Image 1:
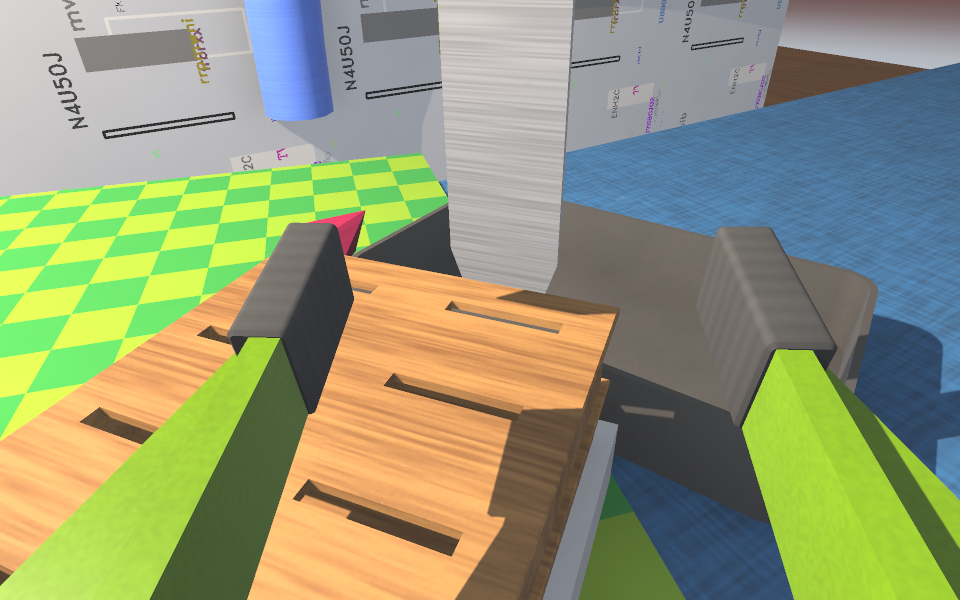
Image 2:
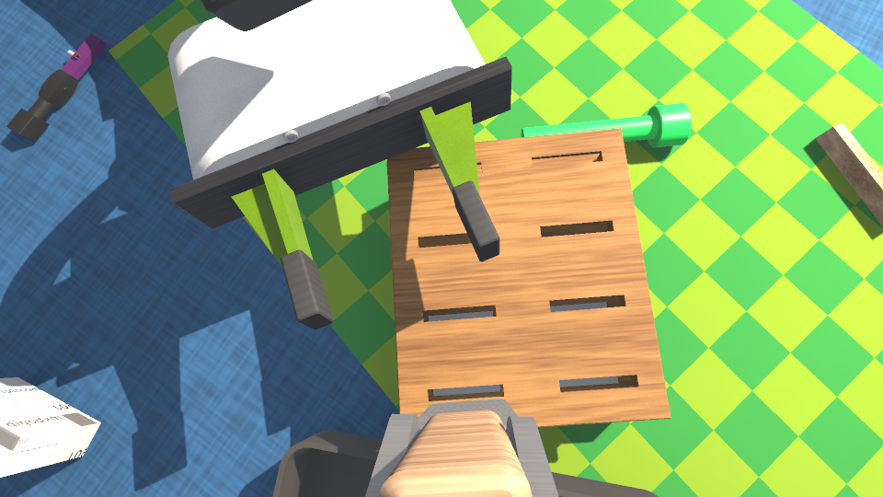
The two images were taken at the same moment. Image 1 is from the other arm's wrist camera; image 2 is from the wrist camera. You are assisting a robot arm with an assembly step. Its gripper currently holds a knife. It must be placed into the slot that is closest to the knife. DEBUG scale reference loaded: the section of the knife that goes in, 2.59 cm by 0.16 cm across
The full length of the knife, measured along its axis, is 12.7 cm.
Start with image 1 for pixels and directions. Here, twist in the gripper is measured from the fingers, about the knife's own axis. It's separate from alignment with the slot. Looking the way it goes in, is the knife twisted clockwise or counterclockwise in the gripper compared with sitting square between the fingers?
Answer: It's twisted counterclockwise in the gripper.
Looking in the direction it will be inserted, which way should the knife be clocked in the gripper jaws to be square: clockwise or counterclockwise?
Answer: Clockwise
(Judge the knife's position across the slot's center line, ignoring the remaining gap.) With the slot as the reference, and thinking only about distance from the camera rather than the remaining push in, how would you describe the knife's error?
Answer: Further from the camera than the target
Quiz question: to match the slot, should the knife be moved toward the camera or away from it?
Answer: Toward it
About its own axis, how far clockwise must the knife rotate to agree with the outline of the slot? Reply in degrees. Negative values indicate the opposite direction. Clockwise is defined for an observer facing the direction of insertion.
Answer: 0.0
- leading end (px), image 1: (503, 284)
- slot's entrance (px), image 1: (502, 316)
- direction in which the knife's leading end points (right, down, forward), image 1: [0.02, 0.84, 0.54]
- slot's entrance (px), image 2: (465, 393)
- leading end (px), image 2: (468, 402)
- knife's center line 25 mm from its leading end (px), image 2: (467, 409)
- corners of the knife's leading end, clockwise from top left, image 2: (439, 402), (496, 399), (496, 401), (439, 405)
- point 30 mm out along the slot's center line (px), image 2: (463, 400)
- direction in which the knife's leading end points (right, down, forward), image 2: [0.07, 0.22, 0.97]
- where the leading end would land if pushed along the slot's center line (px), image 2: (468, 400)
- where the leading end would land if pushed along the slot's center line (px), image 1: (503, 310)
